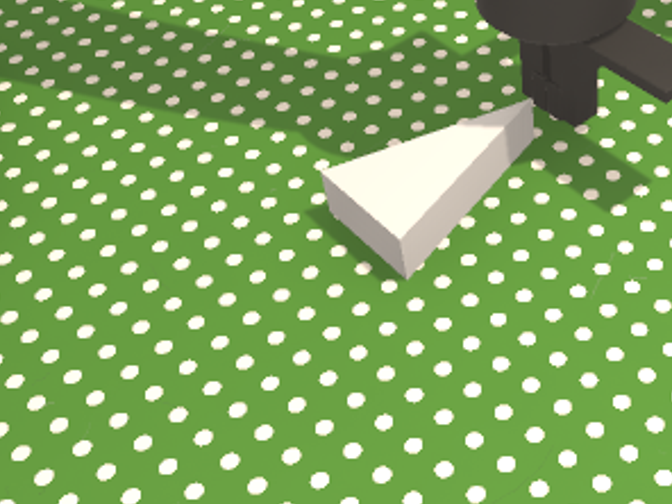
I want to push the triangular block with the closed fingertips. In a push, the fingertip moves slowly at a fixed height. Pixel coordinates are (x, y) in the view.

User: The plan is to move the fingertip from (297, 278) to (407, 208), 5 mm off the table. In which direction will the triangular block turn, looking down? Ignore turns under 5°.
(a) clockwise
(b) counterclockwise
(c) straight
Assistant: c
